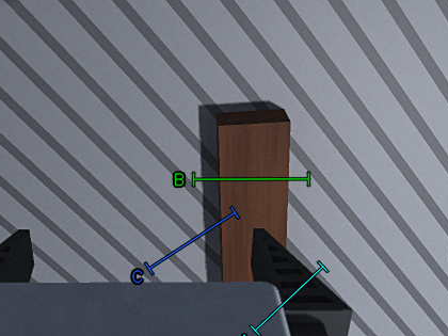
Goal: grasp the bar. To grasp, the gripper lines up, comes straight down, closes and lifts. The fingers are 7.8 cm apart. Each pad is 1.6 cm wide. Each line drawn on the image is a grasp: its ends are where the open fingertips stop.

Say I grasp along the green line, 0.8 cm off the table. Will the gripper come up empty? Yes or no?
No
